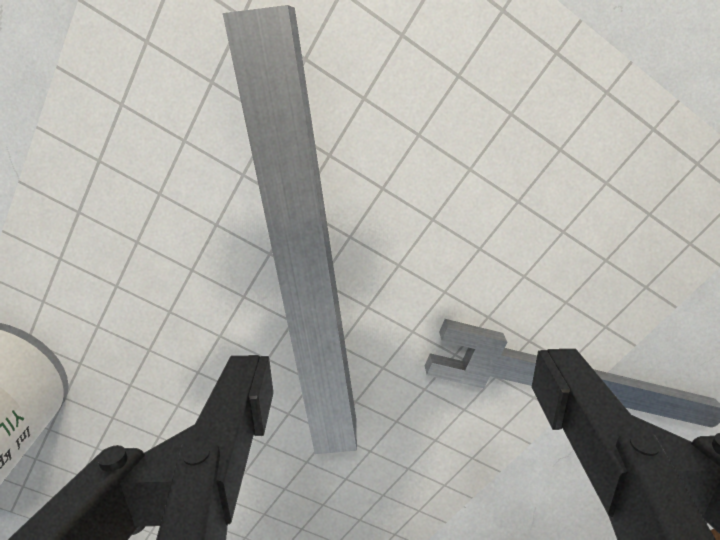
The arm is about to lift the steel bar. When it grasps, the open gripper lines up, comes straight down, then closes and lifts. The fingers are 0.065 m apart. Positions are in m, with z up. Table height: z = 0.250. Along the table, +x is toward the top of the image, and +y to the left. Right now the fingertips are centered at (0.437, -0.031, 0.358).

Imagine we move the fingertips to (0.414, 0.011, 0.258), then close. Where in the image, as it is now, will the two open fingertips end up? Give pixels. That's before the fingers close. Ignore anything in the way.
(217, 275) and (360, 272)

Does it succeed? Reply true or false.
true

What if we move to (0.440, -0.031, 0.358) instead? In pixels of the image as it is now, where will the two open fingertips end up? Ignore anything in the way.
(270, 365) and (535, 359)

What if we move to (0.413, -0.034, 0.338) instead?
(295, 393) and (507, 389)

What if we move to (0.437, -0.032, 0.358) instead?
(273, 374) and (535, 368)

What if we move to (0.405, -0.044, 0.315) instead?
(334, 369) and (516, 365)

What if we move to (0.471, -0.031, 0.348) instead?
(266, 230) and (542, 224)

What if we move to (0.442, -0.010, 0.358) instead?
(182, 359) and (449, 354)
